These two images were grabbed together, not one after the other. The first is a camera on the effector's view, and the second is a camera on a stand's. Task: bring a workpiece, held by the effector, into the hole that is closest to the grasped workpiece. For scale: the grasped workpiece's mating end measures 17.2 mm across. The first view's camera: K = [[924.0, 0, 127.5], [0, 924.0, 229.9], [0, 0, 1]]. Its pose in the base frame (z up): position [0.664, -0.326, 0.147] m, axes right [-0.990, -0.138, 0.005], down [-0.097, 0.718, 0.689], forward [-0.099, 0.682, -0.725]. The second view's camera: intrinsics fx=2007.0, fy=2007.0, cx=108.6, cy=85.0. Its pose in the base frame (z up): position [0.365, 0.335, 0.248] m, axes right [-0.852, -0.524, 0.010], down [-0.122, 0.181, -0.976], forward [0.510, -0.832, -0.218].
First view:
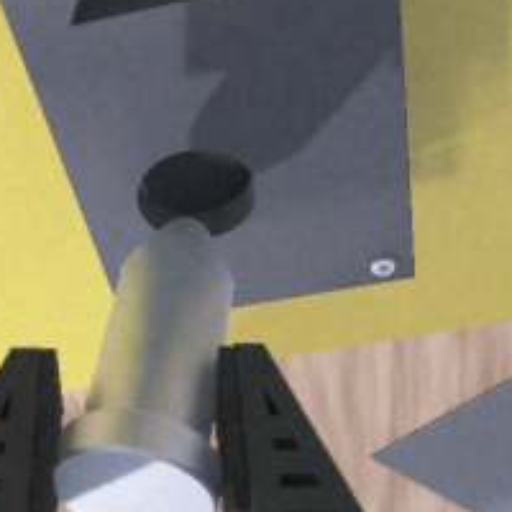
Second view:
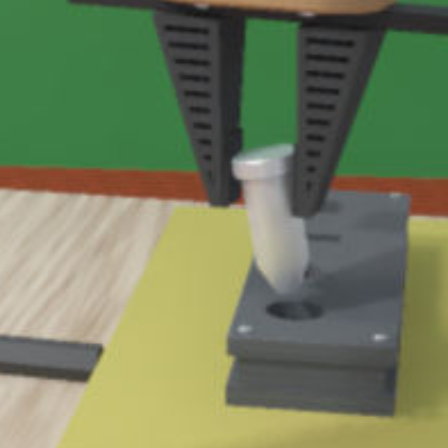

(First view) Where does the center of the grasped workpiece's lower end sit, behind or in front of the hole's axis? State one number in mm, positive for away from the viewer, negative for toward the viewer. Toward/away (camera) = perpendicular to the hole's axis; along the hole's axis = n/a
+1.5

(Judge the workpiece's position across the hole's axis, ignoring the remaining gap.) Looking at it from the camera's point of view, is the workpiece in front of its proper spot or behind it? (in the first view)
behind

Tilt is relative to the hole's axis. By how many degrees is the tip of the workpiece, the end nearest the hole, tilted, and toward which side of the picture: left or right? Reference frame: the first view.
11° to the right

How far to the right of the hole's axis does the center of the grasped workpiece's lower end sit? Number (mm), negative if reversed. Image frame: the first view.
-2.1

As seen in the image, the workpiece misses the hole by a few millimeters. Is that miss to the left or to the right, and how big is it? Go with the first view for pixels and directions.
To the left, 2.1 mm
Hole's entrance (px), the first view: [196, 197]
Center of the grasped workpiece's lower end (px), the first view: [186, 233]
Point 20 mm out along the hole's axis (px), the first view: [204, 287]
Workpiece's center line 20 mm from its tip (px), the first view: [166, 331]
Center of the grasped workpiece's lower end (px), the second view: [288, 291]
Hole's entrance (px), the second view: [295, 310]
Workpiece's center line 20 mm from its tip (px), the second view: [278, 232]
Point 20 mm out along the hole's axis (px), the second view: [296, 251]
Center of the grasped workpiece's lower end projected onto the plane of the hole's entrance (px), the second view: [287, 311]
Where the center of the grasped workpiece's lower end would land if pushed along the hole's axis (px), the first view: [184, 204]

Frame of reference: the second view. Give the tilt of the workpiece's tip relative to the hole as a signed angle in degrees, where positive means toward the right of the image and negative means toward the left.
+11°

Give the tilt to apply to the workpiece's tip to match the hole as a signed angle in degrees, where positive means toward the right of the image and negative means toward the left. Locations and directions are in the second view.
-11°
